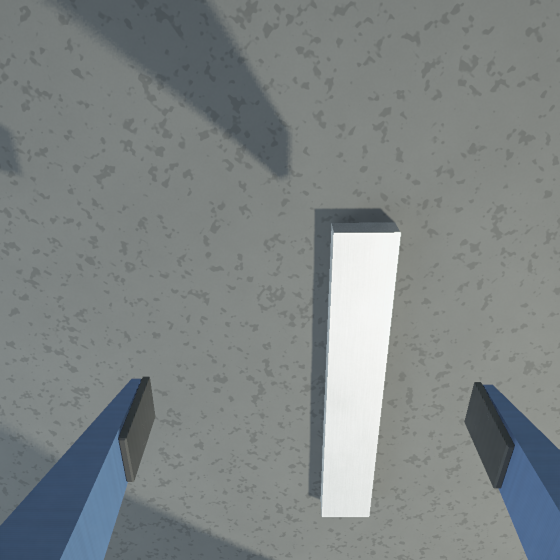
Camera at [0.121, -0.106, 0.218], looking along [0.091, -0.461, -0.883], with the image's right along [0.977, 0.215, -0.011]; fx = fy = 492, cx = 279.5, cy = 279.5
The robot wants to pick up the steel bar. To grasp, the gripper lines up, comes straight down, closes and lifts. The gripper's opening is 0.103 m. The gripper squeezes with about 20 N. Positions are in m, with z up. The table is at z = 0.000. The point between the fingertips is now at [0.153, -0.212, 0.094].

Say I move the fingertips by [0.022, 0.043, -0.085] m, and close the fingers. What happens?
The fingers miss it, and close on air.

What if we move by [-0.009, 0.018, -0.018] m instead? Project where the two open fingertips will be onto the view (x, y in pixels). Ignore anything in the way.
[144, 315] and [446, 320]

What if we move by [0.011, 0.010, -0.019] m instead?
[200, 343] and [491, 348]

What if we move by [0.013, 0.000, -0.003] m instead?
[193, 397] and [502, 402]
